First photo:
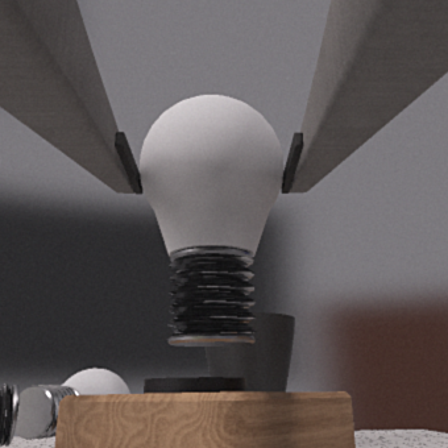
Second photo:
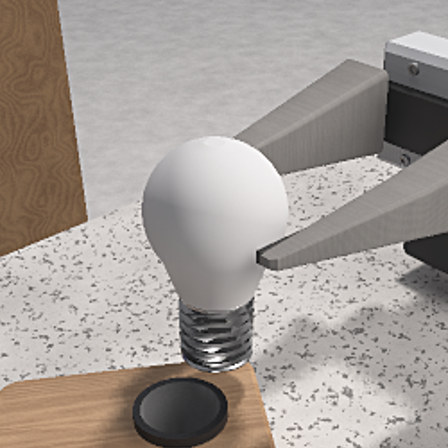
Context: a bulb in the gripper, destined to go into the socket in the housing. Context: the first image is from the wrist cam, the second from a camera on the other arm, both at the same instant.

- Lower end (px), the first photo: (211, 344)
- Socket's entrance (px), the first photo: (195, 379)
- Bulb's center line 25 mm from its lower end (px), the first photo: (212, 258)
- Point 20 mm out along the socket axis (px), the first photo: (196, 316)
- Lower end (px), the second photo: (216, 353)
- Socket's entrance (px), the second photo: (180, 406)
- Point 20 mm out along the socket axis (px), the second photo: (176, 360)
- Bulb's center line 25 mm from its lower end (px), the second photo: (216, 292)
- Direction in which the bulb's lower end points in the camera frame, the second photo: [-0.02, 0.83, 0.56]
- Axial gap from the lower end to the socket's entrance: 8.7 mm
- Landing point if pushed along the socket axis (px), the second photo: (217, 372)
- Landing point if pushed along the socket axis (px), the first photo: (211, 376)
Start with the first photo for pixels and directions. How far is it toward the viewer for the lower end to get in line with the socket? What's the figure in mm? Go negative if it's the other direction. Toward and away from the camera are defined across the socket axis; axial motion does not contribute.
-21.6
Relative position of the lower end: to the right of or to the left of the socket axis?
Right
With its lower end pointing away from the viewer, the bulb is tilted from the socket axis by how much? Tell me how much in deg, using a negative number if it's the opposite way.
2.2
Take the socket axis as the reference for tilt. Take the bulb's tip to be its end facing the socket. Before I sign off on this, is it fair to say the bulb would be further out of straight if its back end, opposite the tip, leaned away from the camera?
No
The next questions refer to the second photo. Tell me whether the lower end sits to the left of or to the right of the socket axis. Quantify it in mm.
13.8 mm right
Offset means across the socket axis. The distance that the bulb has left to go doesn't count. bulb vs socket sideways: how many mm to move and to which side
13.8 mm, left
